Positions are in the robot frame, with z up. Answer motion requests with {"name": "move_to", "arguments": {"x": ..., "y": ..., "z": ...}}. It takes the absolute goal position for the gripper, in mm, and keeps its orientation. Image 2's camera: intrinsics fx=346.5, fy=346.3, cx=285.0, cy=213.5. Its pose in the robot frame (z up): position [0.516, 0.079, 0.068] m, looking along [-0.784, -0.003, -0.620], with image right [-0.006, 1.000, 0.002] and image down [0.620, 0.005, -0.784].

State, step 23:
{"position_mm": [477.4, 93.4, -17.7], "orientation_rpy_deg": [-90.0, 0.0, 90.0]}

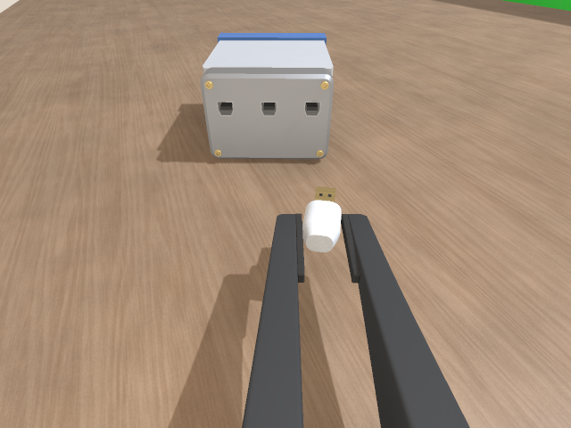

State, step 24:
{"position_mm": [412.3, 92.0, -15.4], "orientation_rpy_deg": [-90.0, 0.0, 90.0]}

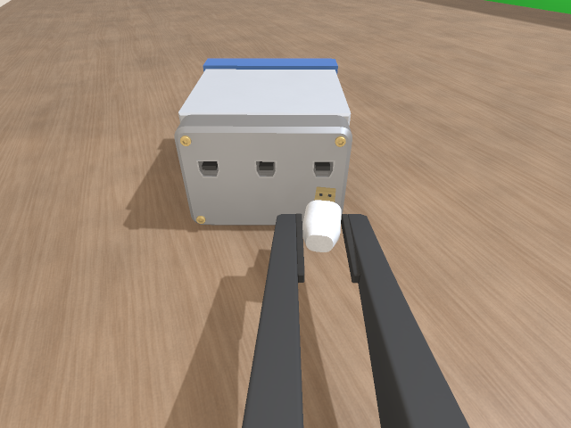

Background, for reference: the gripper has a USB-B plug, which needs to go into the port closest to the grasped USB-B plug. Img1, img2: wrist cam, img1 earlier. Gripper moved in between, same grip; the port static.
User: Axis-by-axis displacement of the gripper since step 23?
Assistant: [-65.1, -1.4, 2.3]
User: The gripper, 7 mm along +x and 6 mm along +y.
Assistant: {"name": "move_to", "arguments": {"x": 419.3, "y": 98.0, "z": -15.4}}
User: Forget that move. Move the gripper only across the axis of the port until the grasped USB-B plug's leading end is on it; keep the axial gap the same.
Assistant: {"name": "move_to", "arguments": {"x": 412.3, "y": 92.0, "z": -12.5}}
